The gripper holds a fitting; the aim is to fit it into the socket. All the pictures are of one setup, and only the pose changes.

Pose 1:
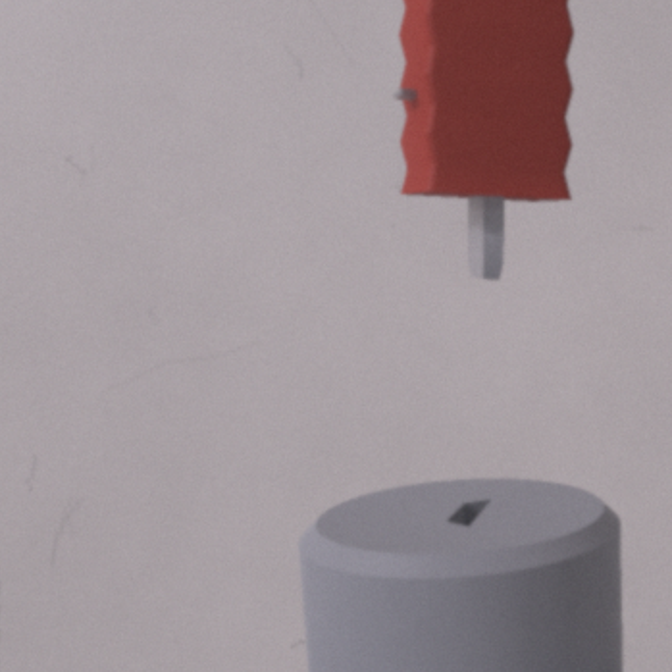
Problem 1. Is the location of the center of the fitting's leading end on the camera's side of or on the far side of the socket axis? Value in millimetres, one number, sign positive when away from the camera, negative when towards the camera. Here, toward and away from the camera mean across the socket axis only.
-2.8
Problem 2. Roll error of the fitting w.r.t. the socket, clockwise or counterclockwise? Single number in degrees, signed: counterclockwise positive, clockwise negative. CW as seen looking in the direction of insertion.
26
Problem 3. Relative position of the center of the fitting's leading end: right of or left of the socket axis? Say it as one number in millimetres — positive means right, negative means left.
2.8
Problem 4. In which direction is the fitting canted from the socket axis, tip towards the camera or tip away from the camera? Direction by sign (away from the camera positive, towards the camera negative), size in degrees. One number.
0
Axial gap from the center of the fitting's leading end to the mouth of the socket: 26.0 mm

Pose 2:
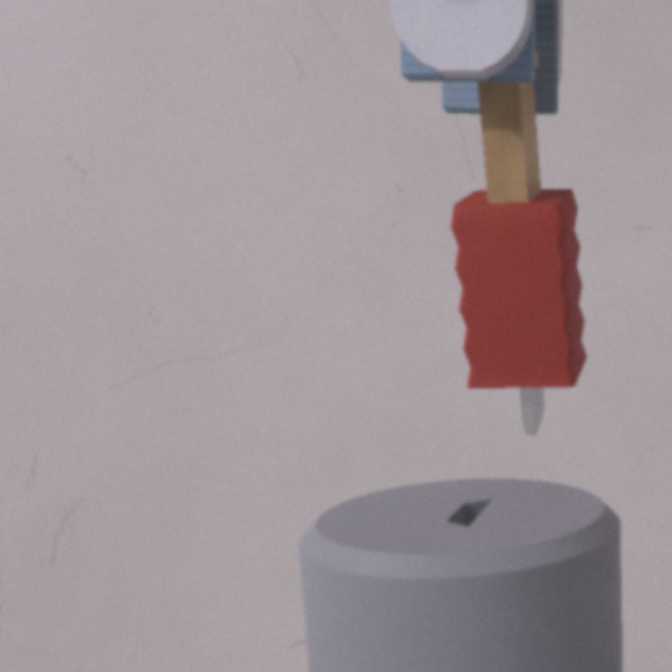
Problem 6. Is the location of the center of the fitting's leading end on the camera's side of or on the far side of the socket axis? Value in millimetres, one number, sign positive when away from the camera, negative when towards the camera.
32.3
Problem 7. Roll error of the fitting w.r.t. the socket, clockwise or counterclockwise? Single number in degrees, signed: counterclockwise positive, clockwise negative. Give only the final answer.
0
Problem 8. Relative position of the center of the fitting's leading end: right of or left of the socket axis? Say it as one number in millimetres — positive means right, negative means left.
8.5
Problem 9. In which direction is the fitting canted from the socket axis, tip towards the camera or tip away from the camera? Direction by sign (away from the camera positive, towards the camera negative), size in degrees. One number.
10
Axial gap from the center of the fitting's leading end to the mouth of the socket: 3.3 mm

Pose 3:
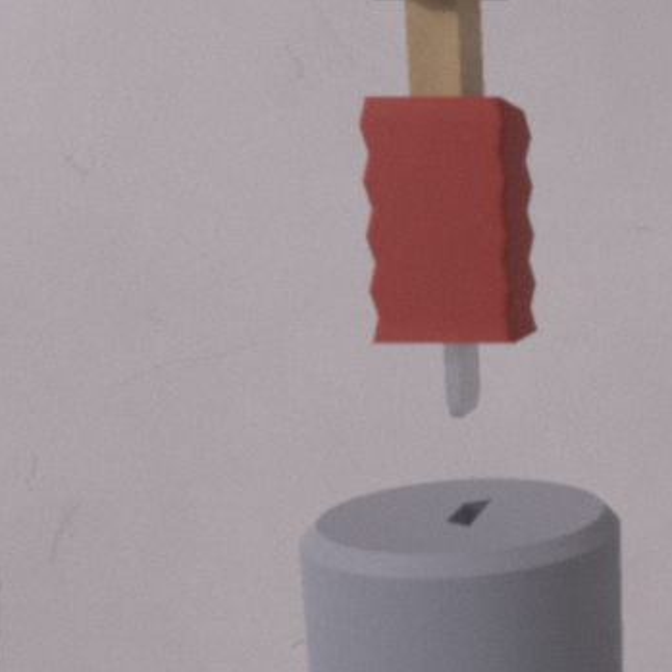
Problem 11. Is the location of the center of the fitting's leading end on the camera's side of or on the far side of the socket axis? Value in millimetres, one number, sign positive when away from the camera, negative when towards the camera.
0.0
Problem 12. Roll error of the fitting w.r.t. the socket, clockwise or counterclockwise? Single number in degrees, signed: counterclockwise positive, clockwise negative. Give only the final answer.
0
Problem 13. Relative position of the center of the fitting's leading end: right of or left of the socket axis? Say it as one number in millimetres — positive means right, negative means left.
0.0
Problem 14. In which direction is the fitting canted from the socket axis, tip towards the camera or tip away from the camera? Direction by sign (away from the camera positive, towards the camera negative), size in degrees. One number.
0
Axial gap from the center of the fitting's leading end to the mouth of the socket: 11.3 mm

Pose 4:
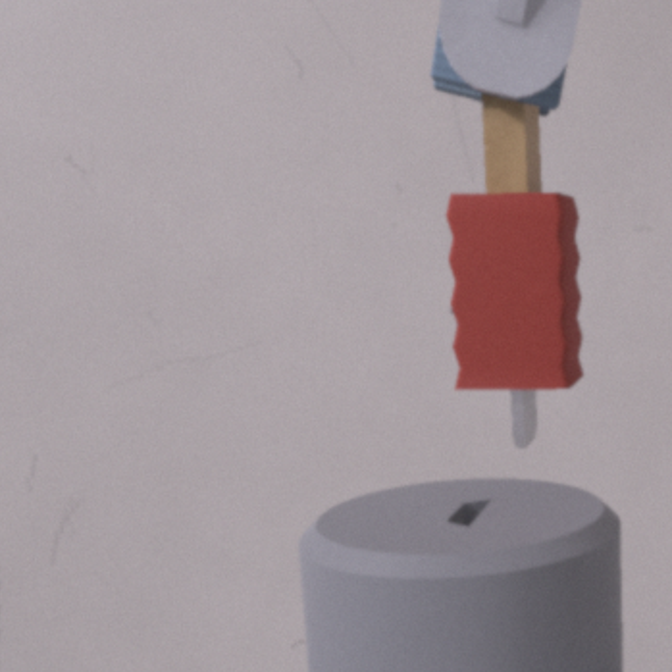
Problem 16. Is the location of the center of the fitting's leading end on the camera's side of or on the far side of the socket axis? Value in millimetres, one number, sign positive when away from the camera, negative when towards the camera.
22.9
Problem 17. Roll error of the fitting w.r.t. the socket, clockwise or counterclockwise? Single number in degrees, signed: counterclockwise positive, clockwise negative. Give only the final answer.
0
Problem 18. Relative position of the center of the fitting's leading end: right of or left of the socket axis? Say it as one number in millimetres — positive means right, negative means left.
7.1
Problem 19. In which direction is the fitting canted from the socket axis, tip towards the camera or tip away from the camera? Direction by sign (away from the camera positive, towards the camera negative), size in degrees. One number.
-1
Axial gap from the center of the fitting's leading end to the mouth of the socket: 2.8 mm
